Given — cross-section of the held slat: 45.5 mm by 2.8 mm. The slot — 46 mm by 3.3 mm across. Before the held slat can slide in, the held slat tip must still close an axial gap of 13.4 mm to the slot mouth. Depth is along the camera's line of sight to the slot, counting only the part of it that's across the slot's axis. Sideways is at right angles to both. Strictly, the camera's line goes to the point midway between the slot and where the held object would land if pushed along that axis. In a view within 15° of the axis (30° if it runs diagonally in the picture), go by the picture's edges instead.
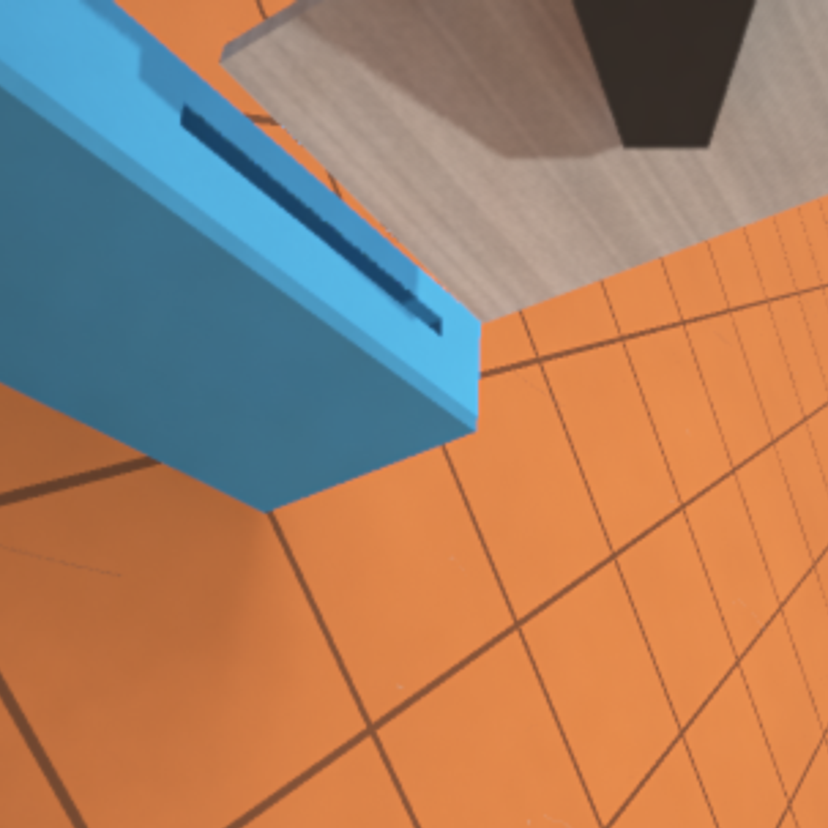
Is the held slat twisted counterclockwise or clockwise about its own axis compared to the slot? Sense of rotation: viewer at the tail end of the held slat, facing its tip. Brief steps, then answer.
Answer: Across its tip, its midline runs from [220, 55] to [482, 316]
Matched to the slot, that would run from [217, 64] to [483, 309]
So it's rolled about 3° clockwise
Answer: Clockwise
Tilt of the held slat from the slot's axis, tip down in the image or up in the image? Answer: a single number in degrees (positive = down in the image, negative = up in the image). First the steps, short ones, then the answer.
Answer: Tip at [370, 204]
50 mm back along its center line: [730, 35]
If it were straight, that would be at [725, 11]
The difference has a component of 23.8 px down in the image
At about 10.95 px/mm, that's 23.8 / 10.95 = 2.2 mm
Its tail end leans asin(2.2 / 50) = 3° that way, so its tip points up in the image
Answer: -3
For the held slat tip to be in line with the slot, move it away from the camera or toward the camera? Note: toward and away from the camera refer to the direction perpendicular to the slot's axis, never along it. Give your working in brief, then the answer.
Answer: Tip at [370, 204], slot at [329, 235]
Gap along the axis ≈ 13.4 mm
Pushed straight in, it lands at [294, 245]
Its miss has a component of 35.5 px toward the camera
Scale that way ≈ 4.39 px/mm
Offset = 35.5 / 4.39 = 8.1 mm
Answer: Away
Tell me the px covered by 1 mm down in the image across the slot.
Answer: 8.2
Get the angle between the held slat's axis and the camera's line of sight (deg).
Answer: 56°
